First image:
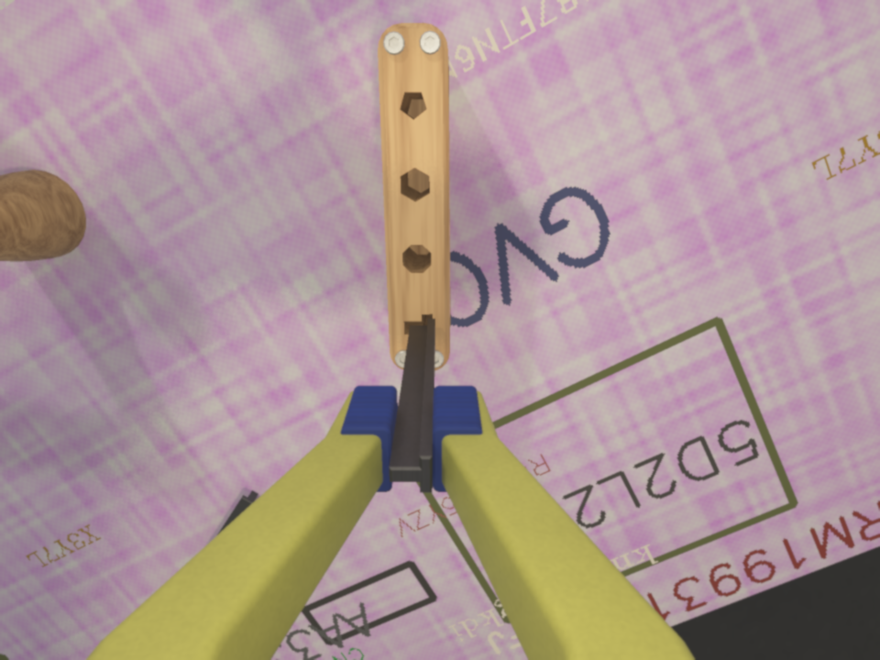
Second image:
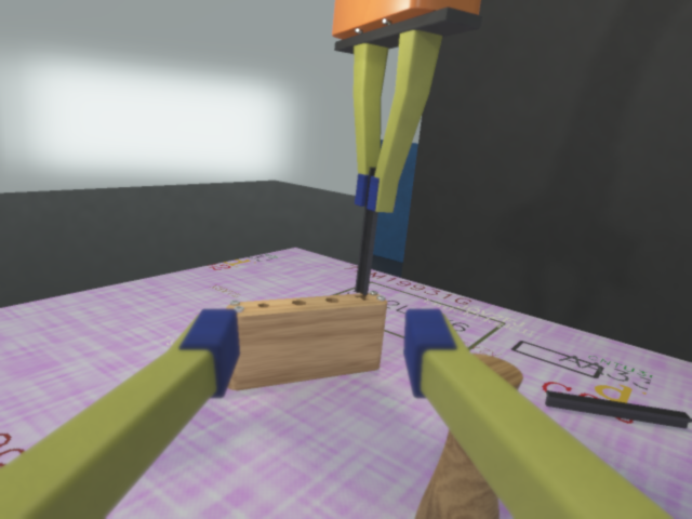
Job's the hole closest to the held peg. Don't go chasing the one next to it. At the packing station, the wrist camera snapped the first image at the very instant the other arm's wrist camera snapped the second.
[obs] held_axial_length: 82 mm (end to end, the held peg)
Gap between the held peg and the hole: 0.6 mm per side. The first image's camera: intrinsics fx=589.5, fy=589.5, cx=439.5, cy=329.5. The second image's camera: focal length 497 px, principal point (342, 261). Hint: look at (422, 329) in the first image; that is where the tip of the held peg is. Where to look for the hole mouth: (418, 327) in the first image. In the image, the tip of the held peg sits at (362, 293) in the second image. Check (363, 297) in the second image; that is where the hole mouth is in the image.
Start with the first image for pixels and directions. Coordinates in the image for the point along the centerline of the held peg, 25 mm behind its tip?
(420, 360)
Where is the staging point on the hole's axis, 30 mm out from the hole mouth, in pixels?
(412, 361)
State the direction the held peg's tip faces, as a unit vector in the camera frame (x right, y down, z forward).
[0.00, -0.34, 0.94]
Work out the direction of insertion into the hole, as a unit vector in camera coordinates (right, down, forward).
[0.02, -0.31, 0.95]
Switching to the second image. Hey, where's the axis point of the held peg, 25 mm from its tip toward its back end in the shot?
(367, 256)
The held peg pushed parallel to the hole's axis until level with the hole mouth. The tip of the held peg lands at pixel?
(362, 297)
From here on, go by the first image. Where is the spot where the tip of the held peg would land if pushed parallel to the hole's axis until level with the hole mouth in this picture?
(423, 327)
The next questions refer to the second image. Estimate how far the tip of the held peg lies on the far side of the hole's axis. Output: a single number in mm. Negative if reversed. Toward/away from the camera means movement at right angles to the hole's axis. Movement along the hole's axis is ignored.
1
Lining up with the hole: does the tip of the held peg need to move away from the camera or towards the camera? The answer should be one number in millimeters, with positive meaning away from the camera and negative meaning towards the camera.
-1
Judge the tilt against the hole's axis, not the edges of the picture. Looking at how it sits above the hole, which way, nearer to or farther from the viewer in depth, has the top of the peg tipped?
Away from the viewer
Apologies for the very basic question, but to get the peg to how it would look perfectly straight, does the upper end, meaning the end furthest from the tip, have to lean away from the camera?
No
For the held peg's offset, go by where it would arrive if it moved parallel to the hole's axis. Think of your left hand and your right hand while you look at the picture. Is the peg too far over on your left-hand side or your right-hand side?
It's too far over on the left-hand side.
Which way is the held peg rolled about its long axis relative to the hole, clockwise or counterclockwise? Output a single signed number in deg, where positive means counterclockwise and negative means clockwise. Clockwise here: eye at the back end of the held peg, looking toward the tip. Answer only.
-1
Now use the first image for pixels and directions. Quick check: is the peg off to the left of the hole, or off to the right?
It's off to the right.
